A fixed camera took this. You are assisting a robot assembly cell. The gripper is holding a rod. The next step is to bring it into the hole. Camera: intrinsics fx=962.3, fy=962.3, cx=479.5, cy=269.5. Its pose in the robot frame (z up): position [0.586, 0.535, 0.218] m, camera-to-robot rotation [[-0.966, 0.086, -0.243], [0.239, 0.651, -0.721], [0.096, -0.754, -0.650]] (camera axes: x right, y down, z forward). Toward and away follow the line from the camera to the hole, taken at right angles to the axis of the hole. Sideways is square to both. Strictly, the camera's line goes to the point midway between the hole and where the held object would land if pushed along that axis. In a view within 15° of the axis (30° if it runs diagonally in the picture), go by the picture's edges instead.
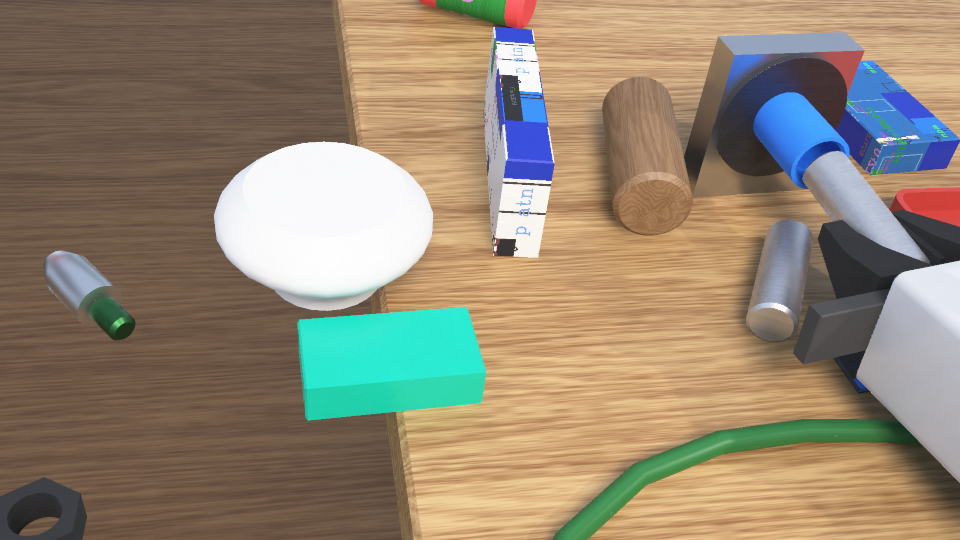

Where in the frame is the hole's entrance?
[820, 163]

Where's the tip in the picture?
[822, 166]

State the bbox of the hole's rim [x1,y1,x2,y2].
[798, 143, 842, 182]

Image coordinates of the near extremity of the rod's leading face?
[815, 158]

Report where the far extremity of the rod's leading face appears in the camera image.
[829, 173]

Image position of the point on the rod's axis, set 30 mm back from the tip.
[870, 228]

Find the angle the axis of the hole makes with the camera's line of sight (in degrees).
48°

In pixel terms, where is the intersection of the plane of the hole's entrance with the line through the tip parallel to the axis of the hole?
[820, 163]

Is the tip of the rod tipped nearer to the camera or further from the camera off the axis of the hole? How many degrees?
Nearer, 12°

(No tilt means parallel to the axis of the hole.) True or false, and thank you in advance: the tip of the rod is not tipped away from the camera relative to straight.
True

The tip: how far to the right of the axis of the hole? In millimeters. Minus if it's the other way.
0

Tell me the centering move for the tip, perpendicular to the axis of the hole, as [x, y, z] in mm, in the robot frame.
[-0.1, 0.0, 0.0]

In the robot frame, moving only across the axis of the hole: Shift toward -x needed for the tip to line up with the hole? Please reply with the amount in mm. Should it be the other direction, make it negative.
0
